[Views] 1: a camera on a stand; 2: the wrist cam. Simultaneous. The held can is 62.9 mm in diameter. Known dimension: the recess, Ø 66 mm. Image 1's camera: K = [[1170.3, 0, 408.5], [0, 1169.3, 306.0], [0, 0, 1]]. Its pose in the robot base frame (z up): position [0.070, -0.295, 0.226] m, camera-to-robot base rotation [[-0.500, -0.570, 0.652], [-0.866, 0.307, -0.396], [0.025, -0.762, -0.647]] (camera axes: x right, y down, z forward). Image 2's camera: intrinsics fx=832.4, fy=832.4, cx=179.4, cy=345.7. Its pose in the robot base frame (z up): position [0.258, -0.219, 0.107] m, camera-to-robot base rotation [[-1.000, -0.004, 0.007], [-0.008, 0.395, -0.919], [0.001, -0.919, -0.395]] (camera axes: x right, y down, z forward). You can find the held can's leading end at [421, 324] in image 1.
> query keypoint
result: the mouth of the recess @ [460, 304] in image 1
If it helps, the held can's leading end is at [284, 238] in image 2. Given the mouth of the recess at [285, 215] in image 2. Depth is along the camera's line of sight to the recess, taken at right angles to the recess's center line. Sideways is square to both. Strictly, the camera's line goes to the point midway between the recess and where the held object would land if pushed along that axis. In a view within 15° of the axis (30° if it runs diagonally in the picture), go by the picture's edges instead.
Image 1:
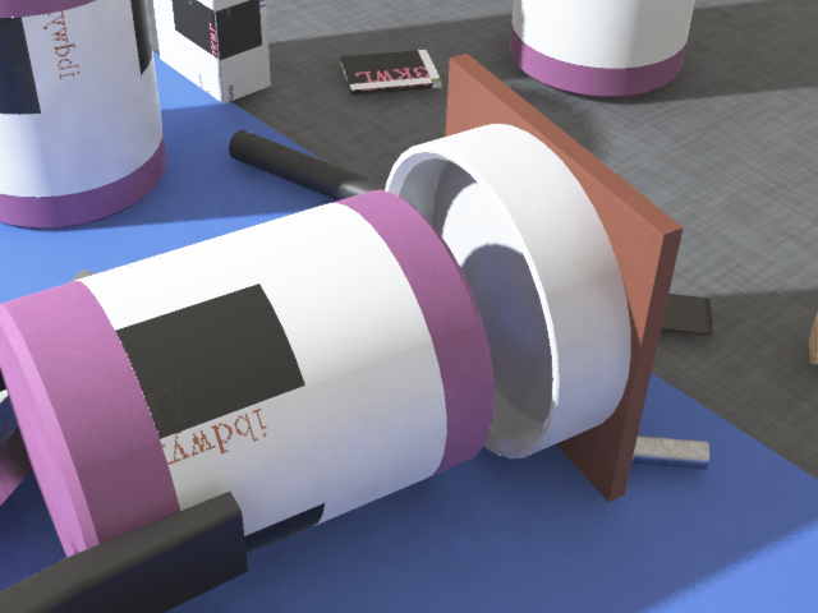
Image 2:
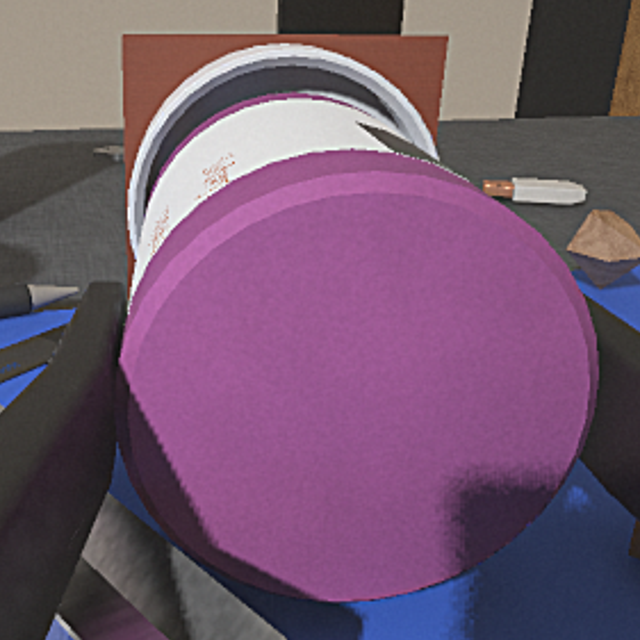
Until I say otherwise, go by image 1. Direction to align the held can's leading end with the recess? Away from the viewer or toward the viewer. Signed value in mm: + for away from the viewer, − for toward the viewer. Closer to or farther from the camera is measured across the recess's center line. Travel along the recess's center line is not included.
-2.6
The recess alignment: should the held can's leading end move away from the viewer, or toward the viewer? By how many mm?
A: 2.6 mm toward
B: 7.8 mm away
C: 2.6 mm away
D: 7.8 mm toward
A
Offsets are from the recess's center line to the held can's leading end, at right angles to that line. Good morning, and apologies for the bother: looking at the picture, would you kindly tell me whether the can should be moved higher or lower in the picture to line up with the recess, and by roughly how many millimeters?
Higher, by 1.2 mm
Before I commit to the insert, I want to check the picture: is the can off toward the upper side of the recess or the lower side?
It's off toward the lower side in the picture.
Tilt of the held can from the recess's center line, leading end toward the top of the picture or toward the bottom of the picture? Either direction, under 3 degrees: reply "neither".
neither
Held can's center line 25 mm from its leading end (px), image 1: [319, 361]
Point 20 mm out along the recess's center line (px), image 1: [381, 333]
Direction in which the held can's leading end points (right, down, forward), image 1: [0.86, -0.31, 0.40]
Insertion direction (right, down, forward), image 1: [0.87, -0.31, 0.40]
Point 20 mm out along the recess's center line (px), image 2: [295, 239]
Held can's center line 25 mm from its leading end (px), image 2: [298, 273]
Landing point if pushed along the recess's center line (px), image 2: [280, 227]
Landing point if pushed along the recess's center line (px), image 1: [457, 311]
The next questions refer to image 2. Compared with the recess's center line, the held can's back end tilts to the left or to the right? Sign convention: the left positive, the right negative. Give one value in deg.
0
